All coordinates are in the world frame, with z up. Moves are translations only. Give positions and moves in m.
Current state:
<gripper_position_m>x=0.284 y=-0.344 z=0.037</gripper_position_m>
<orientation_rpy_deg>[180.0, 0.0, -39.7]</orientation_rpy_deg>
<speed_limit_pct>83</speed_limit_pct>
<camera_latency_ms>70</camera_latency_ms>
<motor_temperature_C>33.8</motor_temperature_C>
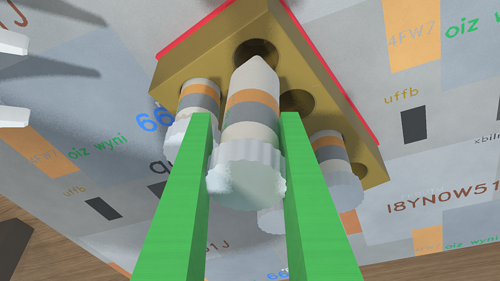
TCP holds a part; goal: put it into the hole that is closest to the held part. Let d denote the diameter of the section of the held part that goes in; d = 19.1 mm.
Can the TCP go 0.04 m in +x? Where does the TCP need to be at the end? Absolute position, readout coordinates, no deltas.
x=0.324 y=-0.344 z=0.037
